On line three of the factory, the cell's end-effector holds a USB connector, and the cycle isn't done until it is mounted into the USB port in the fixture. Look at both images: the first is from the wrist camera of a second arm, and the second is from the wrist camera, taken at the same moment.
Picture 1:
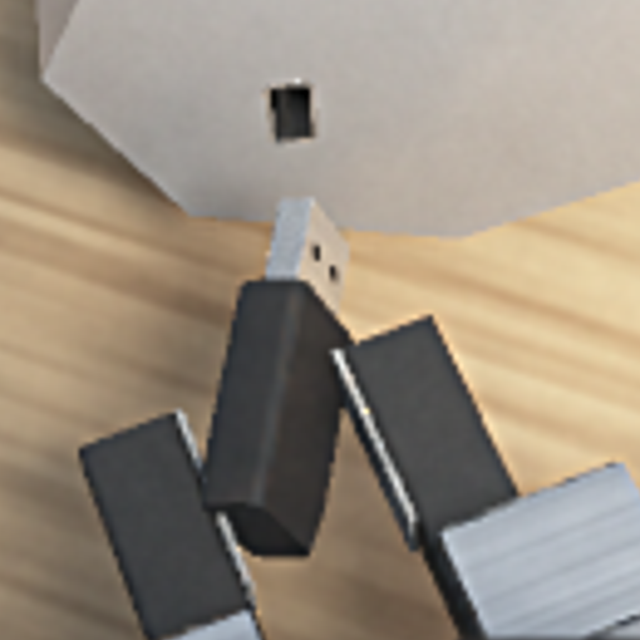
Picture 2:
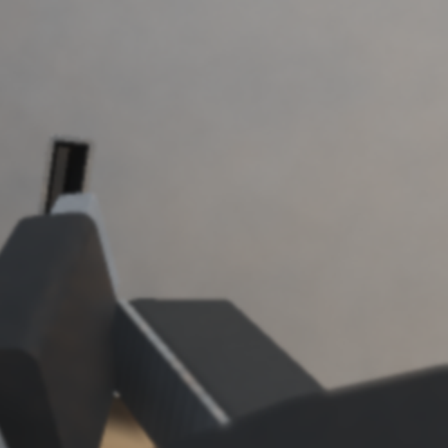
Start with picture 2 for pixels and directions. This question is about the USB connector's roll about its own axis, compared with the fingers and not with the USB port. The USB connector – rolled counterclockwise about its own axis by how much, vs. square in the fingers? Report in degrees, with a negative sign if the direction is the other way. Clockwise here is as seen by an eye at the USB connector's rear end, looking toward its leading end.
21.8
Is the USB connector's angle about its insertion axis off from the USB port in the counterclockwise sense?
Yes.
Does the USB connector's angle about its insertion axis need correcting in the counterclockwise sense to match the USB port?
No.
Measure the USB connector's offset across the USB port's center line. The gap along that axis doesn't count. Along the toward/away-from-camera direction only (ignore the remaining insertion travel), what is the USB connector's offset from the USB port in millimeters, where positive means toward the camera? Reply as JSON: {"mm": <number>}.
{"mm": -1.4}
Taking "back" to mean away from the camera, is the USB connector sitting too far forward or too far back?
too far back
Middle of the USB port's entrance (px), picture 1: (291, 113)
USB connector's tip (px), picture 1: (315, 222)
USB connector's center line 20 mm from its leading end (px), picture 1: (287, 371)
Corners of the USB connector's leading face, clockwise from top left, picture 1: (279, 198), (313, 196), (351, 246), (318, 248)
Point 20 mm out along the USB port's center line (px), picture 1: (309, 253)
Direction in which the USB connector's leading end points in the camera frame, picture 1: [0.18, -0.82, 0.54]
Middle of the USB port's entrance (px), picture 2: (66, 182)
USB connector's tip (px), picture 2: (89, 239)
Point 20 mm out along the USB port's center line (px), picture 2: (84, 247)
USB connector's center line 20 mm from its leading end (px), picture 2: (57, 317)
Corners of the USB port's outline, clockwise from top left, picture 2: (53, 139), (90, 143), (77, 224), (42, 219)
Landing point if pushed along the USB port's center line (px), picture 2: (74, 189)
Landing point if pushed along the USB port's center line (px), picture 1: (302, 116)
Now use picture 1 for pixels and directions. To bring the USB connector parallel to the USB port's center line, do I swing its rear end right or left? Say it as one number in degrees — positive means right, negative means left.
16.3
